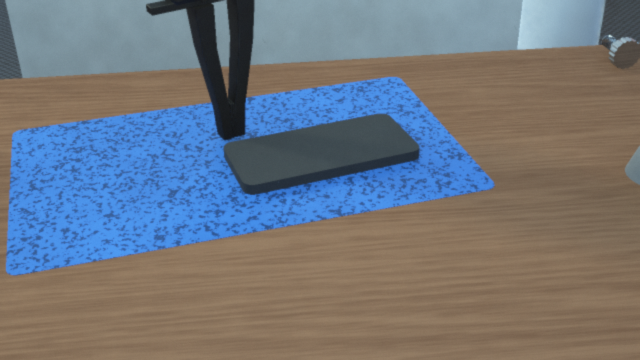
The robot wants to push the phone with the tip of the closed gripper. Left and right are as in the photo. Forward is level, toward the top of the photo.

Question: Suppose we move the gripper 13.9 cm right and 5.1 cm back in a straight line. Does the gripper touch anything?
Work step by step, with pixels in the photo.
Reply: Path of the gripper's tip: (231, 134) to (408, 163)
Height above the table: 0.4 cm to 0.4 cm
After 1.8 cm, a finger hits the phone at (244, 139).
Answer: Yes.
